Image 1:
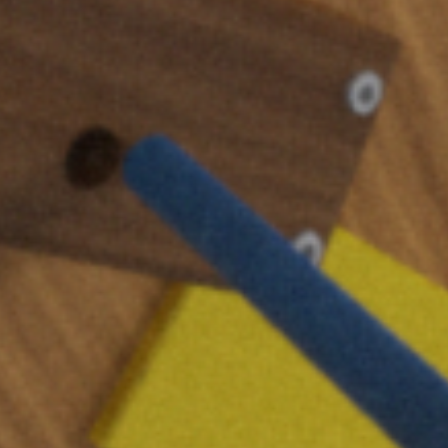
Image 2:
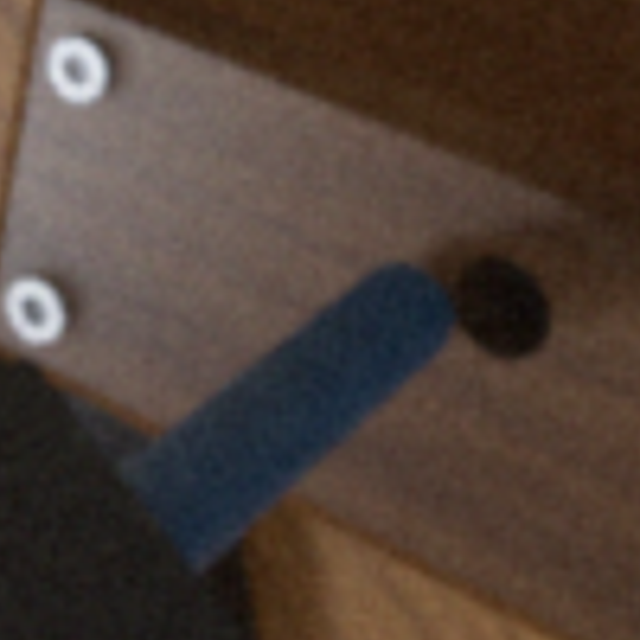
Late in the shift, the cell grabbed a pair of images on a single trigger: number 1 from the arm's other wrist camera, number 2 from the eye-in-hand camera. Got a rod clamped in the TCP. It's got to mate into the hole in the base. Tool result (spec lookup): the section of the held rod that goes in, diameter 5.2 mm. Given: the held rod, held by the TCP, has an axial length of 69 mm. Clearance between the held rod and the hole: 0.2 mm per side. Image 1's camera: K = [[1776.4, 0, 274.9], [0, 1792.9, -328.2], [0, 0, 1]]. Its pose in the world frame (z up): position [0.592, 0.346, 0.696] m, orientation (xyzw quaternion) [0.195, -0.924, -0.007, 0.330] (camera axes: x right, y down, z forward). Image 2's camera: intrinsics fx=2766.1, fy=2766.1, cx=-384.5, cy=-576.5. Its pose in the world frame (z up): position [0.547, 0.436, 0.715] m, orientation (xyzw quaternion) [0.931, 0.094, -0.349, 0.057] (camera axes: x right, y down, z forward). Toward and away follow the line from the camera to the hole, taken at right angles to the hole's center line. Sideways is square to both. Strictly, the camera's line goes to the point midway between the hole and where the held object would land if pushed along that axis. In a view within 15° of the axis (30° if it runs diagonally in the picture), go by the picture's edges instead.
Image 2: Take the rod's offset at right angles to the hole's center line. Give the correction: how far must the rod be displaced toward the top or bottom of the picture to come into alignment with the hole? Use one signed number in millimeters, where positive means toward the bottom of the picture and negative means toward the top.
+2 mm
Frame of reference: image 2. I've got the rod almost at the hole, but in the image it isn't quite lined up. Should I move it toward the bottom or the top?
bottom
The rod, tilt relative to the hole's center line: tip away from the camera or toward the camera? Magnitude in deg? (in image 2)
away, 7°
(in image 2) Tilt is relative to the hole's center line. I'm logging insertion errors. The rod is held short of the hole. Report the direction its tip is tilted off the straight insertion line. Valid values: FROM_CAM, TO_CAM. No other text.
FROM_CAM
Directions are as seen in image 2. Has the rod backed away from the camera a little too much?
Yes
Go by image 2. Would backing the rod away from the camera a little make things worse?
Yes
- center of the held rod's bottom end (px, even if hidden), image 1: (147, 161)
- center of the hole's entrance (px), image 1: (91, 158)
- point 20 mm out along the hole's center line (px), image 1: (234, 255)
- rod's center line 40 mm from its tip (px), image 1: (415, 406)
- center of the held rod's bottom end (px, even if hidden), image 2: (408, 308)
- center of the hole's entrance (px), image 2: (500, 308)
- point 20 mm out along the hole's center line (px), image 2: (322, 426)
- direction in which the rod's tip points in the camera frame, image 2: [0.56, 0.00, 0.83]
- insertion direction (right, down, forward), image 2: [0.66, -0.04, 0.75]
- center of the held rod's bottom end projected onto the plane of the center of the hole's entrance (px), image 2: (424, 298)
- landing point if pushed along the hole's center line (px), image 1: (134, 153)
